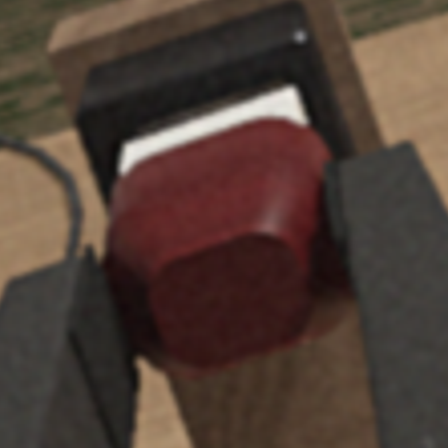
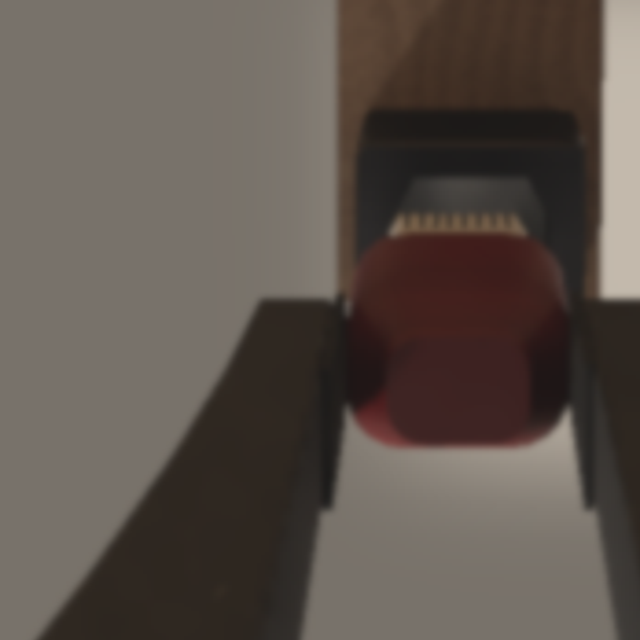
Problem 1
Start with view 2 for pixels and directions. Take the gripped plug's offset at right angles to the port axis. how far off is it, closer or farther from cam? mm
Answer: farther, 1.2 mm
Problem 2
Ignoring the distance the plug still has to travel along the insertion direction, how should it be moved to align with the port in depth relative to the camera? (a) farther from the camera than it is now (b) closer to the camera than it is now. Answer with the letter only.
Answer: b
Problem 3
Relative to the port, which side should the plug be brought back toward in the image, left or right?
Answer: Right
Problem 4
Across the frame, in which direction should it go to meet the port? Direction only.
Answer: right
